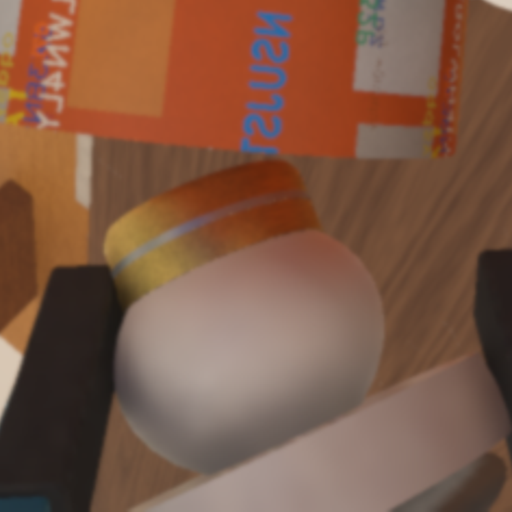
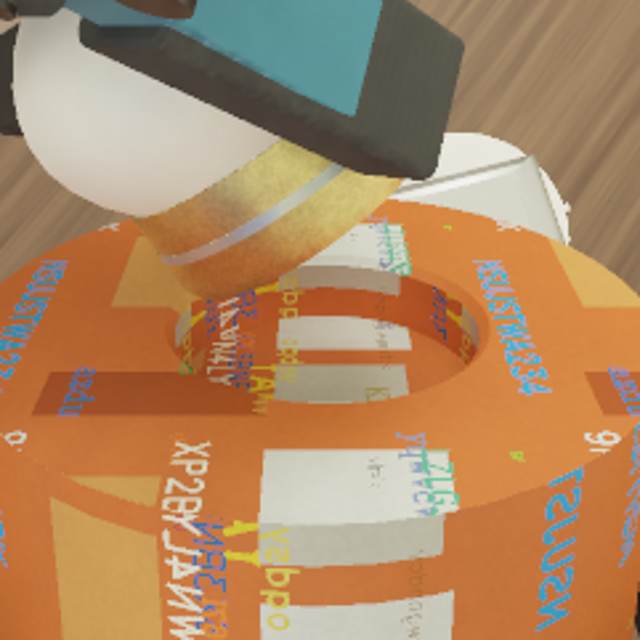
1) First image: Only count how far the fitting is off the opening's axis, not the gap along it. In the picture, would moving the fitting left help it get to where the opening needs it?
Yes
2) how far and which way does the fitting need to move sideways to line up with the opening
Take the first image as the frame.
2.7 mm left
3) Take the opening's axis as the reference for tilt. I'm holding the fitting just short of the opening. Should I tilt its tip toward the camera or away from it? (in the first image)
Toward the camera.
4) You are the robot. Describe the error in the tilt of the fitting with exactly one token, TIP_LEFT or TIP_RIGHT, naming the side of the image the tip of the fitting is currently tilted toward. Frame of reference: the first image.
TIP_LEFT
